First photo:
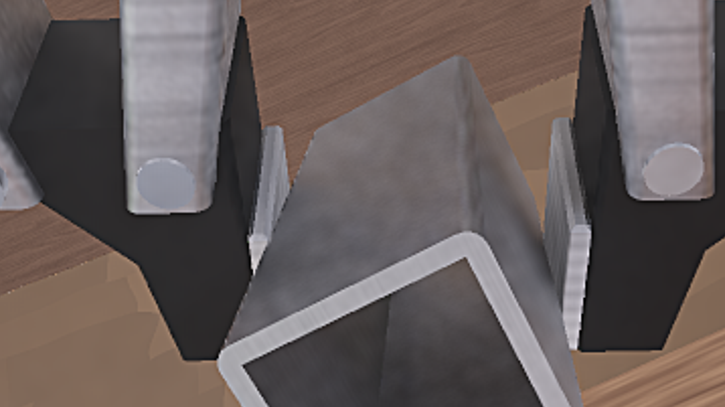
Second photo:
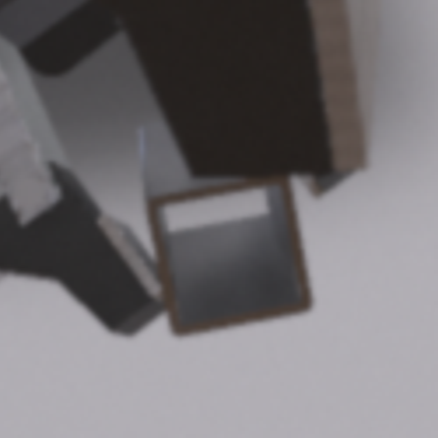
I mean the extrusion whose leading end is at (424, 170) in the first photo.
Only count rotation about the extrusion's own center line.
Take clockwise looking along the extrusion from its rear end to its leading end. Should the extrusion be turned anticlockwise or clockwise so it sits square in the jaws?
clockwise
